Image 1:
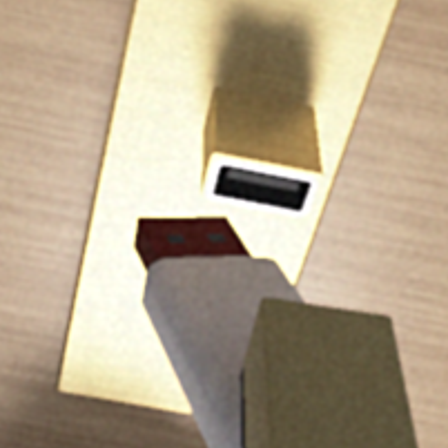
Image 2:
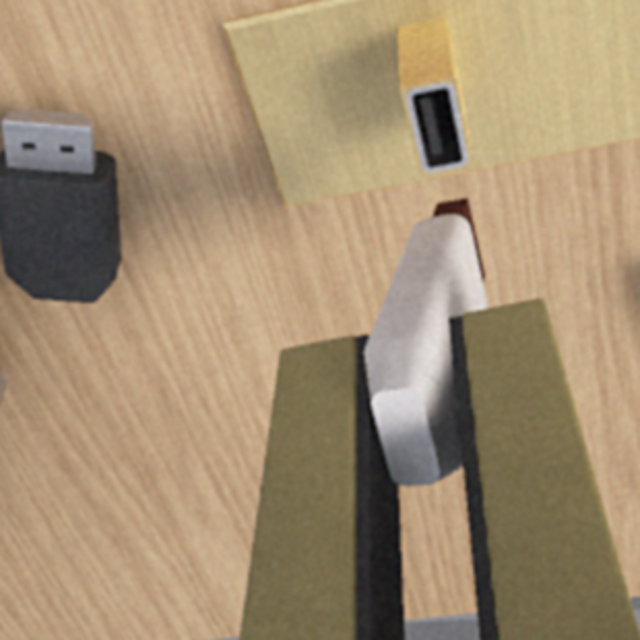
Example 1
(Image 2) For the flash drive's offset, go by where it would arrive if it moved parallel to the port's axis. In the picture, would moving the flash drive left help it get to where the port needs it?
Yes
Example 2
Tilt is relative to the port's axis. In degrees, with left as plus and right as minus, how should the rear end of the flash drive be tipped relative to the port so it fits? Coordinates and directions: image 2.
-9°
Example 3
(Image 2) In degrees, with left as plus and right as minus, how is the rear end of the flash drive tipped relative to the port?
+9°
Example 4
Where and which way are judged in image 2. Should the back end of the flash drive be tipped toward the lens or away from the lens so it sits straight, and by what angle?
Away from the lens, 17°
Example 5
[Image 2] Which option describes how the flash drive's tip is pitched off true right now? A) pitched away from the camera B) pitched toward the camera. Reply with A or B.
A
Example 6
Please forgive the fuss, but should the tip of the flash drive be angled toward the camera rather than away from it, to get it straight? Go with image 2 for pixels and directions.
Yes
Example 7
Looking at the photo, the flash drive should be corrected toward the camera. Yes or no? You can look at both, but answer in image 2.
Yes
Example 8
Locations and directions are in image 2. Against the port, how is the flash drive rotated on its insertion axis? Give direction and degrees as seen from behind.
Anticlockwise 2°
